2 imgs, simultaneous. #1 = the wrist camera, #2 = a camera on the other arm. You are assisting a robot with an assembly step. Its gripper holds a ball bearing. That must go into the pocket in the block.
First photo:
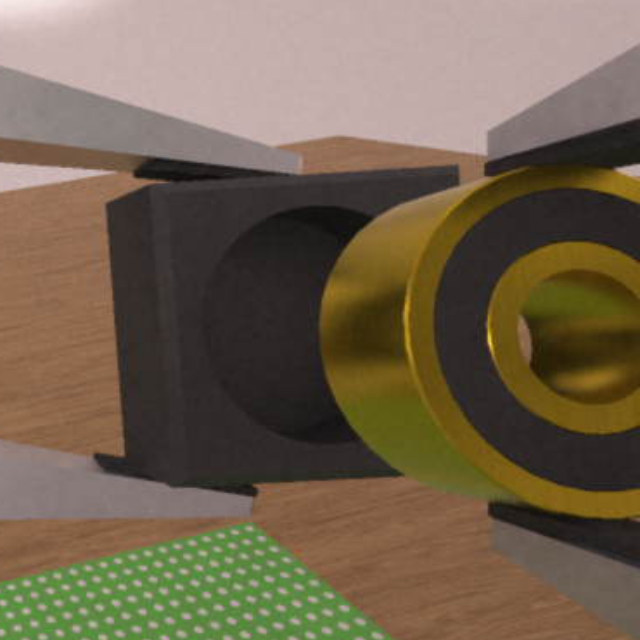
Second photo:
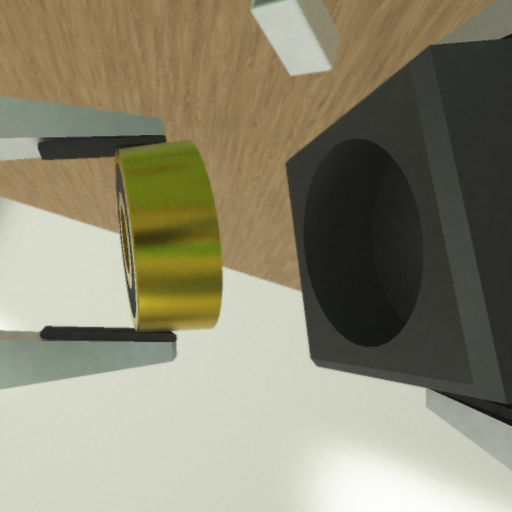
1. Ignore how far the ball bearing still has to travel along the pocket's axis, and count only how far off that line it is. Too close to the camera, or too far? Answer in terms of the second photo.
Too far.

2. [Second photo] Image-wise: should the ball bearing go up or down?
Down

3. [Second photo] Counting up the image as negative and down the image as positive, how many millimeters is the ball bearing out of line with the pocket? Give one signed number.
-2 mm

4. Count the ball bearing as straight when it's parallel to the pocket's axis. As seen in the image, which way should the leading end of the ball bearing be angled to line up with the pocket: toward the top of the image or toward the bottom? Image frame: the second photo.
bottom
